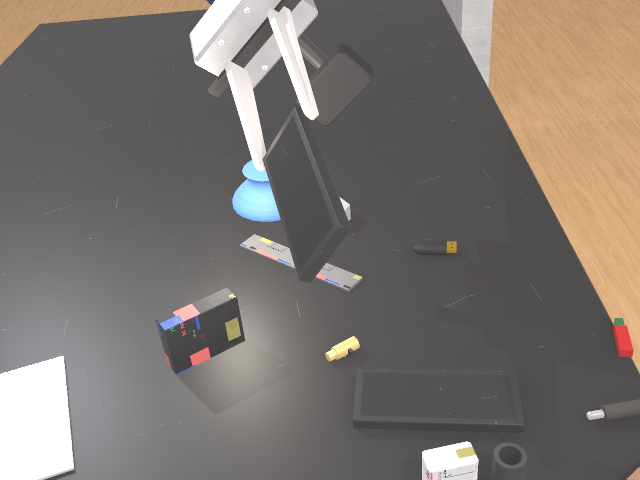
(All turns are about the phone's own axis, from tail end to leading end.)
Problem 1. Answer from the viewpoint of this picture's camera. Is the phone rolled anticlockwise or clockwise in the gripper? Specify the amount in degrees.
11° anticlockwise

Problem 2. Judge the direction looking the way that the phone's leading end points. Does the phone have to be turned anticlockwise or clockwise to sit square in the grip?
Anticlockwise

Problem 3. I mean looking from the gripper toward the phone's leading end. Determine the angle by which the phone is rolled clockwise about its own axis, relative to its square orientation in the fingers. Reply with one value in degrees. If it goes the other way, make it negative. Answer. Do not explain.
11

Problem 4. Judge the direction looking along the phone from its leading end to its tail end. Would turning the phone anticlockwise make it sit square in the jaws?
No
